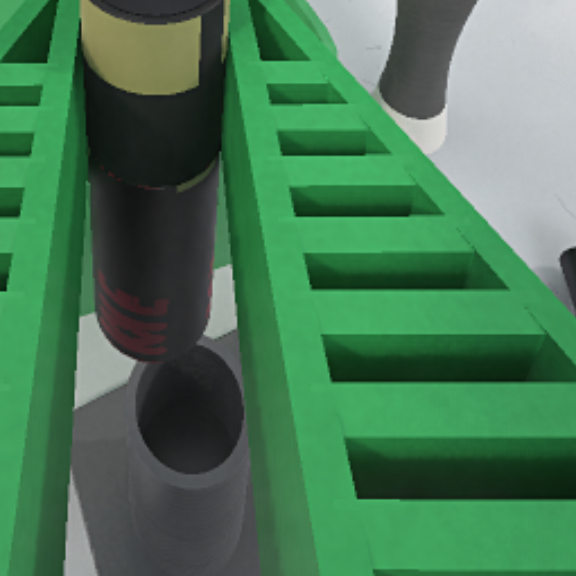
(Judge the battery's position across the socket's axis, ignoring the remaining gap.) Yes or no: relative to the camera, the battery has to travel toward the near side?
No

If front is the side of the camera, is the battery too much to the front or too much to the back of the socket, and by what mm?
Too much to the front, 3 mm.

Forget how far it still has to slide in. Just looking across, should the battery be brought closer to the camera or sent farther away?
farther away

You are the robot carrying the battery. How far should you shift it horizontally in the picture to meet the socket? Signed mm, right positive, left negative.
+5 mm

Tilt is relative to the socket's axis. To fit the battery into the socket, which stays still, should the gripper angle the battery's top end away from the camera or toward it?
Angle the top end 4 degrees toward the camera.

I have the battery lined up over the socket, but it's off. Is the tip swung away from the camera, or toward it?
Toward the camera.

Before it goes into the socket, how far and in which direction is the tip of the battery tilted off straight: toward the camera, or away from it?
4° toward the camera
